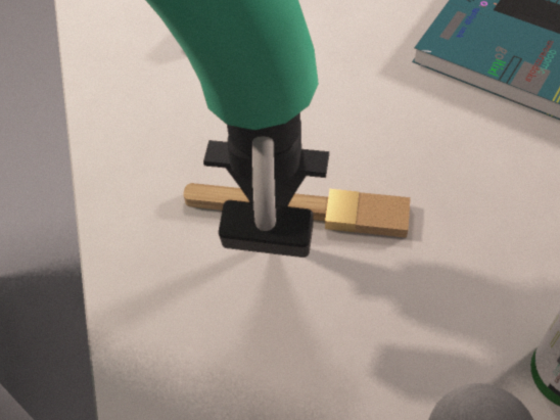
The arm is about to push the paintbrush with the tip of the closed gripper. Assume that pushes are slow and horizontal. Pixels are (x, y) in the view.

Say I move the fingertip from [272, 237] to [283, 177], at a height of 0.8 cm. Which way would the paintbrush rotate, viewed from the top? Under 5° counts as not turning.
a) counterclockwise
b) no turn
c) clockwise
c
